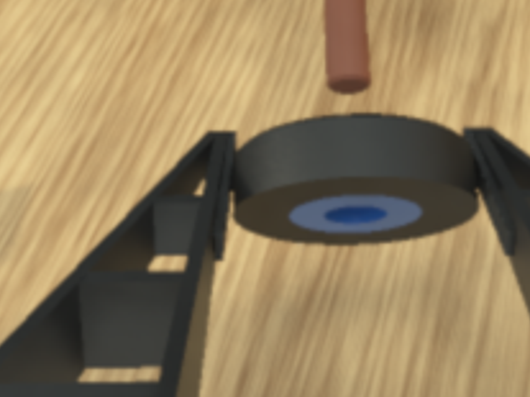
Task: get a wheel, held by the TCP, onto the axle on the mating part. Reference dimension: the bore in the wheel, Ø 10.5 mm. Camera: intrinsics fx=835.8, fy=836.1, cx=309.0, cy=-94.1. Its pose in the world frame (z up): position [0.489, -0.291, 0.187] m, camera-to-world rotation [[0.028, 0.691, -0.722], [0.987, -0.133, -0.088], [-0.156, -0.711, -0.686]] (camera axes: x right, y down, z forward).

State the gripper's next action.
It's lined up and straight, so guide it straight on.

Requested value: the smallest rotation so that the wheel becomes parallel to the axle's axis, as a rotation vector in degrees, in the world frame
[0, 0, 0]

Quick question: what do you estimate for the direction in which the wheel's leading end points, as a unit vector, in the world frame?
[-0.98, 0.04, 0.19]

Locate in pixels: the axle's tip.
(348, 86)

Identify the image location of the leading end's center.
(352, 155)

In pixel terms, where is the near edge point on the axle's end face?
(348, 79)

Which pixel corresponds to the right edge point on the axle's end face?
(368, 86)

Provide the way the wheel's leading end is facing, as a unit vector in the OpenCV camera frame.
[-0.02, -0.82, 0.58]

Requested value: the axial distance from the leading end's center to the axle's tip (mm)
12 mm

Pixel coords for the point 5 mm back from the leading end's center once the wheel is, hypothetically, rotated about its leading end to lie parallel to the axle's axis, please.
(353, 185)

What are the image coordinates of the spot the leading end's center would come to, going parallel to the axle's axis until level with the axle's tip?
(349, 87)

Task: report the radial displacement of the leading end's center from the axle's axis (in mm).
0 mm

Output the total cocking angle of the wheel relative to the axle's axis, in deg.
0°
